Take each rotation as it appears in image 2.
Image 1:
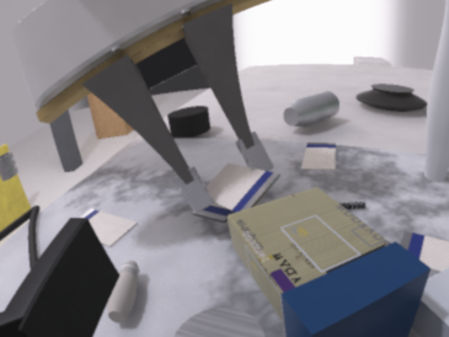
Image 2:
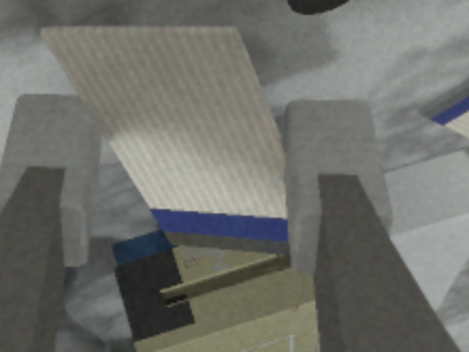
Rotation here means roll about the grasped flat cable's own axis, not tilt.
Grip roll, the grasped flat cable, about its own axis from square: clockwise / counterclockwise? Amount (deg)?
clockwise, 13 deg
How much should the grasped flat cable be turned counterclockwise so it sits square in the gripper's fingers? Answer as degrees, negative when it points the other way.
13
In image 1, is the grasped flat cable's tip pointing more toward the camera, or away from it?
toward
